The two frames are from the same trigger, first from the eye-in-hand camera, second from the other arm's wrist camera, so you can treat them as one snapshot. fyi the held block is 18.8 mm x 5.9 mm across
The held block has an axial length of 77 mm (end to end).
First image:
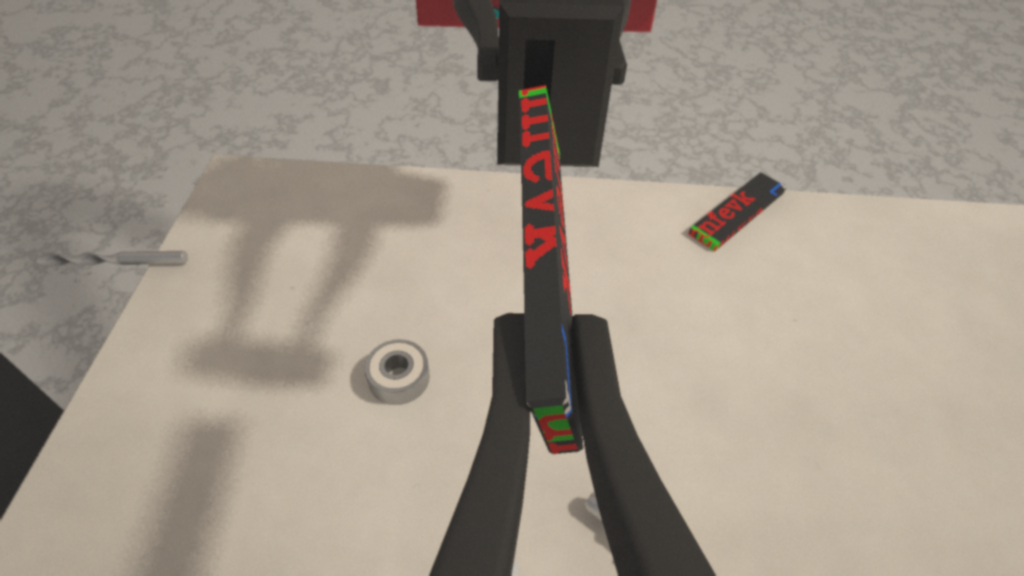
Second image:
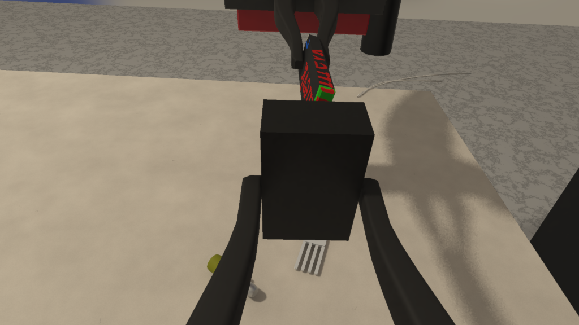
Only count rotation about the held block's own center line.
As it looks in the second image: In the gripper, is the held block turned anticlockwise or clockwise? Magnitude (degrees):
clockwise, 14 deg

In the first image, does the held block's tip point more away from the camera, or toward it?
away
